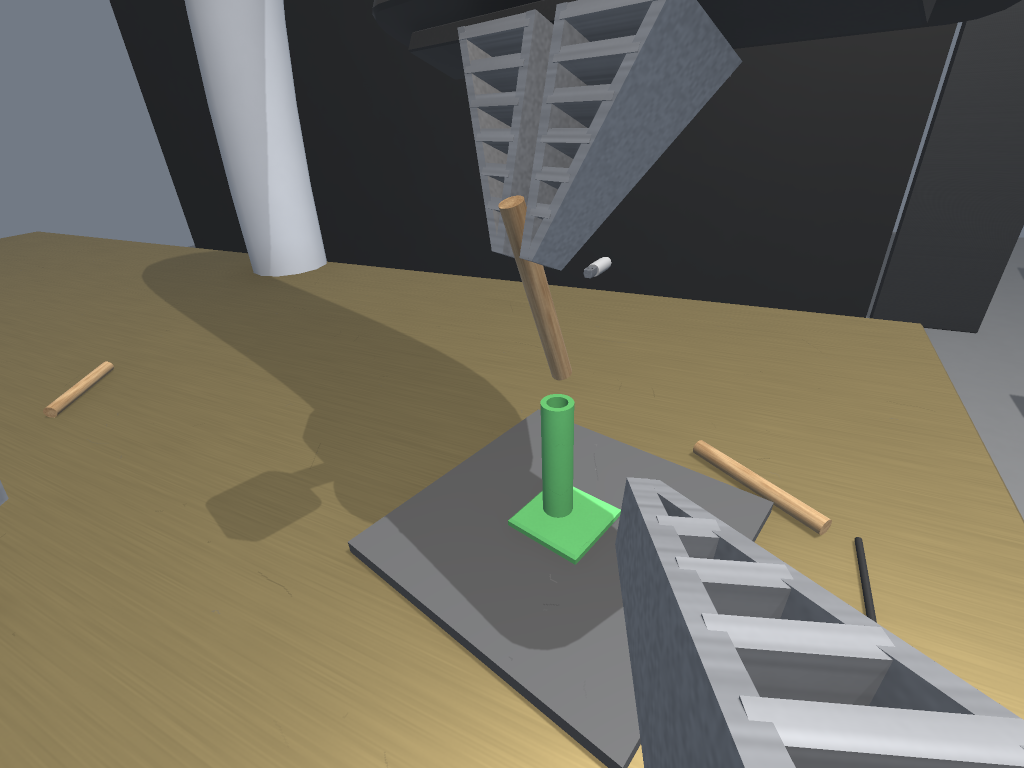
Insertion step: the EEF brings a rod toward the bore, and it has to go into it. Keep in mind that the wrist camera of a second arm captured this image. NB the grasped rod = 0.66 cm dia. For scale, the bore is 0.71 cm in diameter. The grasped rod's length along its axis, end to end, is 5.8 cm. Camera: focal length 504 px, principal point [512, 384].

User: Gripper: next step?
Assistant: Swing the rod's back end 12.5° to the right and 14.0° away from the viewer, pivoting on its lower end. Move the rod 1.5 mm to the left and 1.9 mm toward the viewer. Then guide it straight in.
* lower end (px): [561, 373]
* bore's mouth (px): [557, 402]
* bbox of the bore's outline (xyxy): [546, 396, 568, 408]
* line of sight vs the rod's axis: 49.2°
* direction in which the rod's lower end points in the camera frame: [0.28, 0.71, 0.64]
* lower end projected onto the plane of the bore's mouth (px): [561, 399]
